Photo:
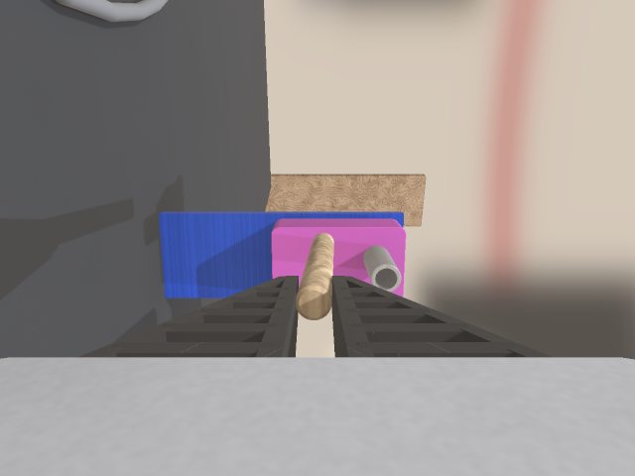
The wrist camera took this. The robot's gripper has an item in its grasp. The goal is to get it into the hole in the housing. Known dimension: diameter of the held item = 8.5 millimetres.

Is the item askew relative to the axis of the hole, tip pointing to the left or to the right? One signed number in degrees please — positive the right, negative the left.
+1

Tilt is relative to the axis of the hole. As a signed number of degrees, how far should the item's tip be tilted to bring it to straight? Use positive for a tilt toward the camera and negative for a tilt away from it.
+4°

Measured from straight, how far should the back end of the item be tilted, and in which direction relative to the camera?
4°, away from the camera

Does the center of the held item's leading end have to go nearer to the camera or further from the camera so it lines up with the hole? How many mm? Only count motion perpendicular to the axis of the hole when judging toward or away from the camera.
Further, 22.9 mm

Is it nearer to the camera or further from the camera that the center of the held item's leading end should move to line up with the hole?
Further

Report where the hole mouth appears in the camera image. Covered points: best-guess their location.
[386, 278]

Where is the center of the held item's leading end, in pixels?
[323, 242]

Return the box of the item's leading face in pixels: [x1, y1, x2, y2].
[315, 234, 331, 251]

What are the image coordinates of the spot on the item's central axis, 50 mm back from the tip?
[318, 272]

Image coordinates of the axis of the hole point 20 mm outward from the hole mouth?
[394, 295]

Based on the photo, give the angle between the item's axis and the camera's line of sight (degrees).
10°

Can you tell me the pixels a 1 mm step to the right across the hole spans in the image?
2.5

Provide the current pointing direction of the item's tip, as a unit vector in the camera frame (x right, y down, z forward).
[0.05, -0.17, 0.98]

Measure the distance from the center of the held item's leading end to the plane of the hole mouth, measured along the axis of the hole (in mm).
3.6 mm

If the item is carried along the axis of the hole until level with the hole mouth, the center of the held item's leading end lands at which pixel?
[323, 240]

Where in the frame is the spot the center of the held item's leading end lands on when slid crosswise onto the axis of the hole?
[387, 281]

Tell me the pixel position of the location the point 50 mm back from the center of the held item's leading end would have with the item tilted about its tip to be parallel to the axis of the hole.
[326, 283]
